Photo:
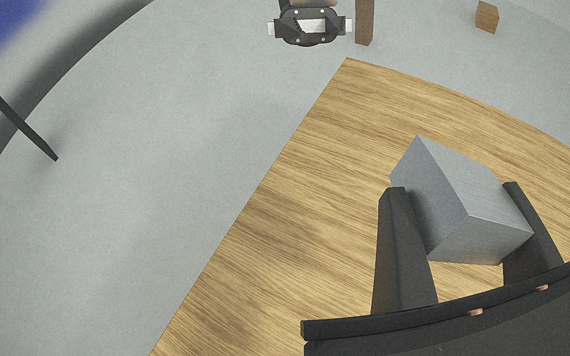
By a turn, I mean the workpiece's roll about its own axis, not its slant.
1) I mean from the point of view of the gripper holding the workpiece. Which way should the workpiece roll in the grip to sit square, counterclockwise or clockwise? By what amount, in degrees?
counterclockwise, 20 degrees

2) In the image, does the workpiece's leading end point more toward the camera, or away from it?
away

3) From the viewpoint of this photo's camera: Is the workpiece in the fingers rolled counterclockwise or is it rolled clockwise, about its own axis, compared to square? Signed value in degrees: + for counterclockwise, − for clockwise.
-20
